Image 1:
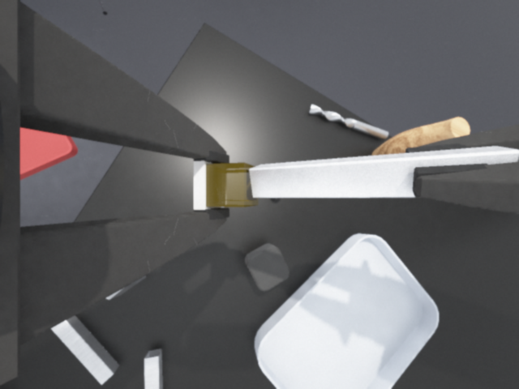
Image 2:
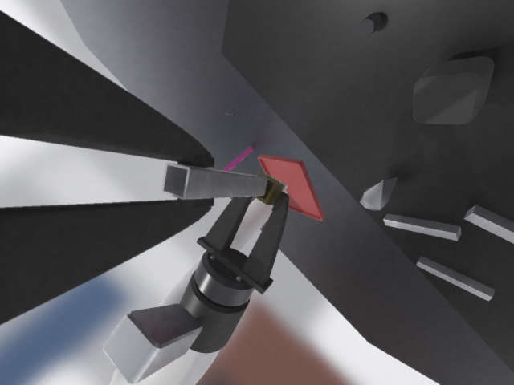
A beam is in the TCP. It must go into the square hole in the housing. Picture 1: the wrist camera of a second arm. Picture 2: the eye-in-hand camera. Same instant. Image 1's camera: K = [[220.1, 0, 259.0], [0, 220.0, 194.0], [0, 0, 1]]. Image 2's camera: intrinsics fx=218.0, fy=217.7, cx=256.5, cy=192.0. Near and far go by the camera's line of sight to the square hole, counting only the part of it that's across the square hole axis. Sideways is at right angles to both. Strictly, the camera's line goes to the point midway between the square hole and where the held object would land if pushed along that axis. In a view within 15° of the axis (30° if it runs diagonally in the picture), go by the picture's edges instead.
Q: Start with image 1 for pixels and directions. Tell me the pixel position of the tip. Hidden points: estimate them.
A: (257, 180)
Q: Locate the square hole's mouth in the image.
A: (251, 185)
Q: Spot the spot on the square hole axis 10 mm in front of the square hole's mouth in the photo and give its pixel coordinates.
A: (270, 185)
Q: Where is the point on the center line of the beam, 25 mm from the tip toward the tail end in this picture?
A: (304, 178)
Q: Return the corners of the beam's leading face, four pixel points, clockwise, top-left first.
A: (249, 168), (261, 164), (265, 190), (253, 198)
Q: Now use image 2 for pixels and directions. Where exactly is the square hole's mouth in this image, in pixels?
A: (261, 187)
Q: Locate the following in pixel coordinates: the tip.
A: (258, 185)
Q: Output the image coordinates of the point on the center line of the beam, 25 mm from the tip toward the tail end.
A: (244, 184)
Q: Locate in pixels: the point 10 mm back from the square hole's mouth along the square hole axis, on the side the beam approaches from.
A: (258, 185)
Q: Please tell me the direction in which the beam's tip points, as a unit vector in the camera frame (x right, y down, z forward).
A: [0.42, -0.01, 0.91]
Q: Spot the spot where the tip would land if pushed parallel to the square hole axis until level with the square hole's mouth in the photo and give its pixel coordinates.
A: (259, 185)
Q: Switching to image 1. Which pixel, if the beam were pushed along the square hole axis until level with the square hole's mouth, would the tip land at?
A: (251, 180)
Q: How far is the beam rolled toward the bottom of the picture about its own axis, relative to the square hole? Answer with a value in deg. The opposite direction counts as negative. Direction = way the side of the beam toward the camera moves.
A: 16
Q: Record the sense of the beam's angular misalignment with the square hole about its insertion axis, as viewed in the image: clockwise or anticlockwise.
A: anticlockwise
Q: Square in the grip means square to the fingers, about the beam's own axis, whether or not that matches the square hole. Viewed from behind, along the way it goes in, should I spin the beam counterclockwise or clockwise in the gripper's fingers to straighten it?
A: counterclockwise
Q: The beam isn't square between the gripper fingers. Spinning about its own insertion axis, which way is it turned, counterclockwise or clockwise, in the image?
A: clockwise
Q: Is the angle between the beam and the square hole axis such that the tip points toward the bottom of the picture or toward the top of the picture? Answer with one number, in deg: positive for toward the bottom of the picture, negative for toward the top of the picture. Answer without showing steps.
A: 1
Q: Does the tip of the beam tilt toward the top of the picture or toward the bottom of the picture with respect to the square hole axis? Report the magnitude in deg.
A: 1° down
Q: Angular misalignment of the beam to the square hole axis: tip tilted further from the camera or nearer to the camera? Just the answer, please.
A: Further
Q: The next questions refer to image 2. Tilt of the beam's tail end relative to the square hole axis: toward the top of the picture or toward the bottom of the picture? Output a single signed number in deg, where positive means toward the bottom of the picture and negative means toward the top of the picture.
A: 8
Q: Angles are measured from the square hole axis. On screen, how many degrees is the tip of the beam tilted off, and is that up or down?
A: 8°, up
